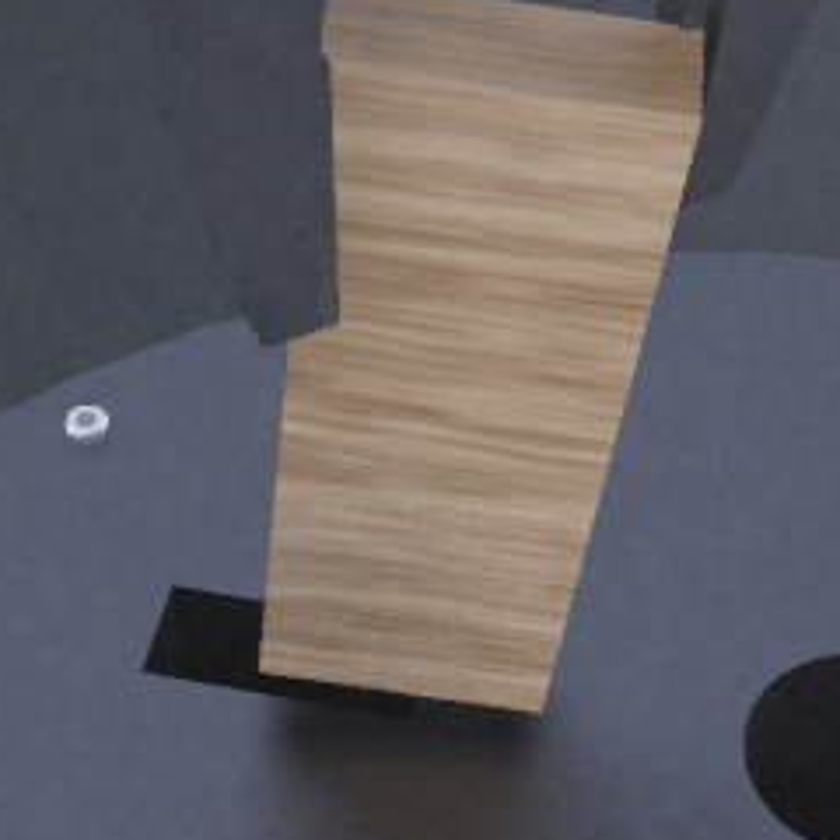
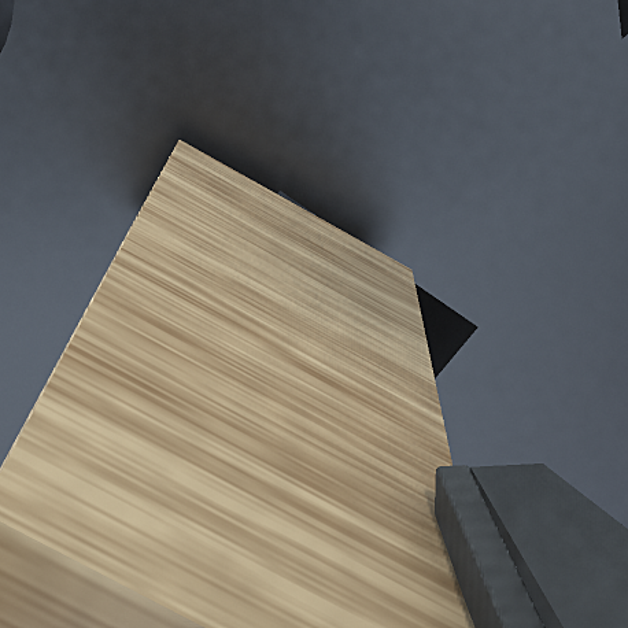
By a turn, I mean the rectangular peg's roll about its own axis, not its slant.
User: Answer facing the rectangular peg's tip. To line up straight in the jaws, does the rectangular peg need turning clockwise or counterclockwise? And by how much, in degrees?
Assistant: 31 degrees clockwise
